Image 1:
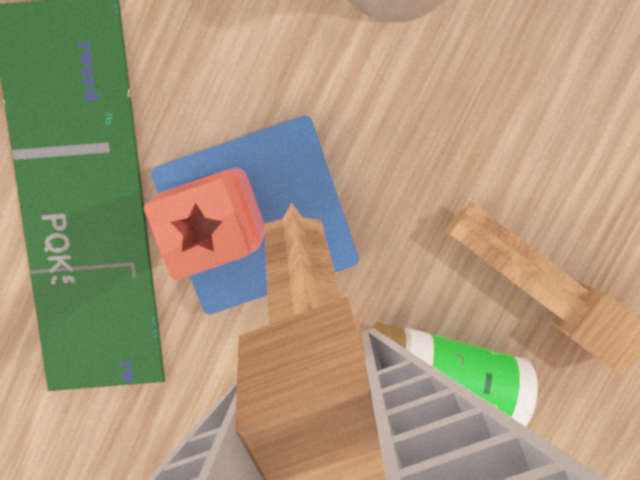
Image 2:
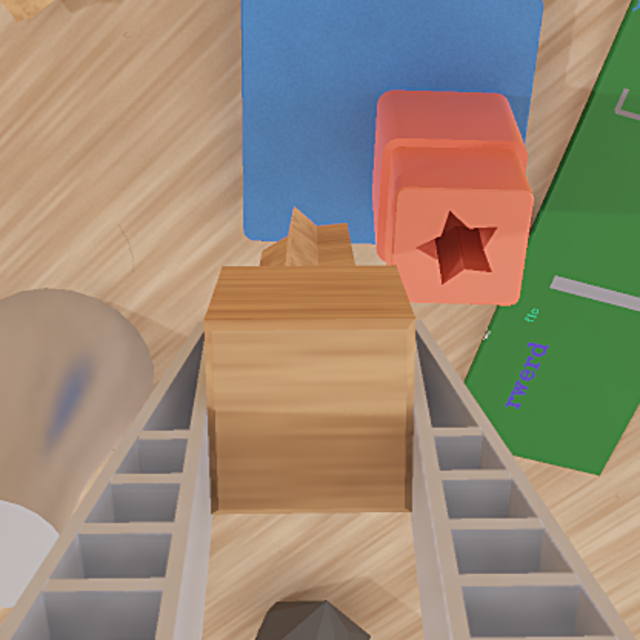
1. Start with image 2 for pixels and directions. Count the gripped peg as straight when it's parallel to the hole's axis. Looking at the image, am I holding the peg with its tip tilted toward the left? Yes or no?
Yes
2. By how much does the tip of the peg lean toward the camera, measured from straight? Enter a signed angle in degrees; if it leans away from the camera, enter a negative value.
-17°
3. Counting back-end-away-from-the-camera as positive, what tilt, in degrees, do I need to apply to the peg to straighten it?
17 degrees
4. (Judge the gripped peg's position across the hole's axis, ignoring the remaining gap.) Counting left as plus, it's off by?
31.1 mm
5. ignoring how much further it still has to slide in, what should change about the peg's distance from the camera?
make it farther
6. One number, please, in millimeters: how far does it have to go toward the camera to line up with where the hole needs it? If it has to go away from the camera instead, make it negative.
-13.3 mm
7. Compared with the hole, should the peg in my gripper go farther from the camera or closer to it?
It should go farther from the camera.
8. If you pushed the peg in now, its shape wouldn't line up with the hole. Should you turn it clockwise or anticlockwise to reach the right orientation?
Turn it clockwise.
